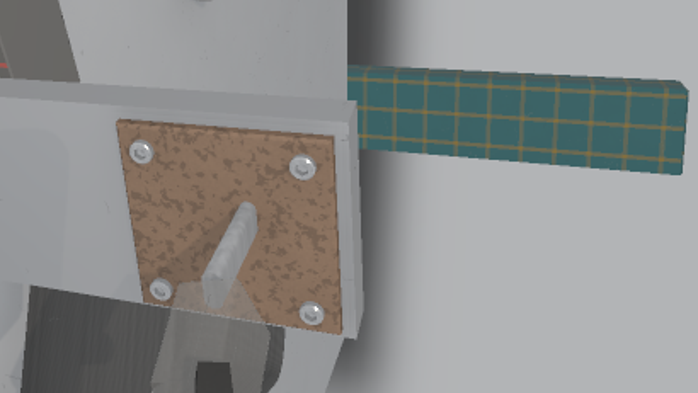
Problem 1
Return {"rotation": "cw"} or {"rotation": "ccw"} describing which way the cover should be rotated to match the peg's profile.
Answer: {"rotation": "cw"}
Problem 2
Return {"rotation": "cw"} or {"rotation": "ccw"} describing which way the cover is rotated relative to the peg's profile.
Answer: {"rotation": "ccw"}
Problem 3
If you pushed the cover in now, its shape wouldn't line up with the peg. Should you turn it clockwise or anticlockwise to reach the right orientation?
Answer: Turn it clockwise.
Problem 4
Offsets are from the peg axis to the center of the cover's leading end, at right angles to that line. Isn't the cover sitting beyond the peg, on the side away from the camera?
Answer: No
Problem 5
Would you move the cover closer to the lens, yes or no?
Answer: No
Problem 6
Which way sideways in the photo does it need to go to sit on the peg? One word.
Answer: left
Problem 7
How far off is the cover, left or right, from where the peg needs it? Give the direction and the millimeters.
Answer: 3.3 mm right
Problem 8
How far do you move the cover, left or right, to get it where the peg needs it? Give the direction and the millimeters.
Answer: 3.3 mm left
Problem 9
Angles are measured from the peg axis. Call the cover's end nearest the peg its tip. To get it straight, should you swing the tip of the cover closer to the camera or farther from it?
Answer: farther
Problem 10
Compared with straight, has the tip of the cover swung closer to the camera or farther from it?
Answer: closer
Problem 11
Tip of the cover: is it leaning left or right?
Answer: Left.
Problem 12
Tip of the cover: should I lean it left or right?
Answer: Right.
